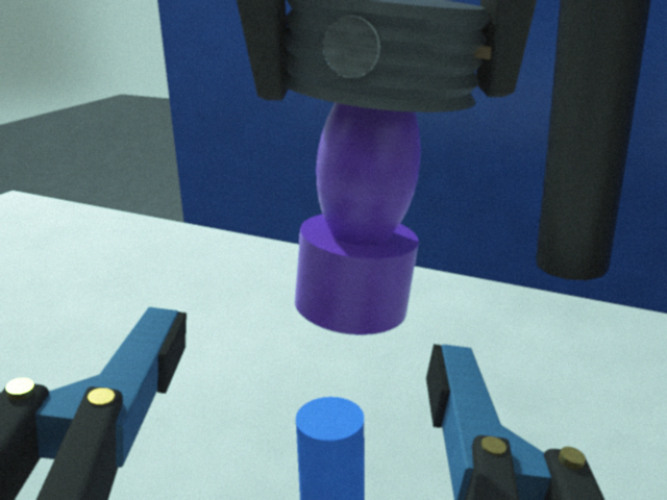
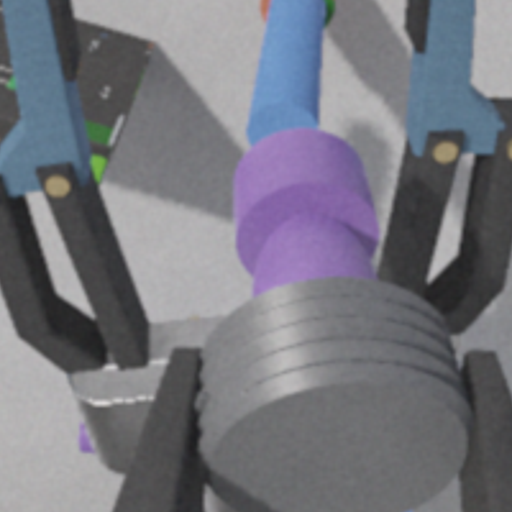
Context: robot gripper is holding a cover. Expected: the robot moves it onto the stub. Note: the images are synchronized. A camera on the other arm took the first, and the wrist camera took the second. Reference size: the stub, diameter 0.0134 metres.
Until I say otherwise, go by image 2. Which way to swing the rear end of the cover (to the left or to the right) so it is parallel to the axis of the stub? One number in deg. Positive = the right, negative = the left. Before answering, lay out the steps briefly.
Leading end at x=300, y=183
50 mm back along its center line: x=335, y=436
If it were straight, that would be at x=284, y=440
The difference has a component of 51.0 px to the right
At about 8.63 px/mm, that's 51.0 / 8.63 = 5.9 mm
Its rear end leans asin(5.9 / 50) = 7° that way, so its leading end points to the left
So: -7

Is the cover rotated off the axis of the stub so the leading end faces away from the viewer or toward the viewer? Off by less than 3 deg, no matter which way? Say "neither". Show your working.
If it were straight, the cover would be seen about 36° from end-on
It's seen about 36° from end-on
Its rear end leans 36 - 36 = 0°
So: neither

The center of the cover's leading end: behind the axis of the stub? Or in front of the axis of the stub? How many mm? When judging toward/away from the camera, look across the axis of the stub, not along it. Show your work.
Image 2: leading end at x=300, y=183, stub at x=282, y=133
Image 1: leading end at x=350, y=306, stub at x=329, y=417
Let g be the gap along the axis, d the offset away from image 2's camera, and s the offset to the right in image 2
s ≈ 3.7 mm
In image 2 it looks 7.6 mm out along the axis: 0.54 g + 0.84 d - 0.02 s = 7.6
In image 1 it looks 19.9 mm out along the axis: 0.79 g - 0.61 d - 0.09 s = 19.9
Solving: g = 21.8 mm, d = -4.9 mm
So: in front, 4.9 mm
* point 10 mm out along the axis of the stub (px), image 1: x=328, y=374
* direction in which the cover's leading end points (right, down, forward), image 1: [-0.10, 0.91, 0.40]
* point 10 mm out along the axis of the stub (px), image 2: x=279, y=164
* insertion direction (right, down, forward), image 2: [0.00, -0.81, 0.59]
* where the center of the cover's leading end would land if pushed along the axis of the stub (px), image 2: x=305, y=113
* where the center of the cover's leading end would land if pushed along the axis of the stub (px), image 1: x=351, y=403

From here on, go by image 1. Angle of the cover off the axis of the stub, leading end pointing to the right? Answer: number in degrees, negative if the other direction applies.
-7

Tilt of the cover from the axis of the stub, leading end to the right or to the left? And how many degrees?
left, 7 deg

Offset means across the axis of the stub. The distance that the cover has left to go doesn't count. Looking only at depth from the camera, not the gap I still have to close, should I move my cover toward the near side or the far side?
Toward the near side.

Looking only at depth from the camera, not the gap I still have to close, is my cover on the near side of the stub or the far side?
It's on the far side.
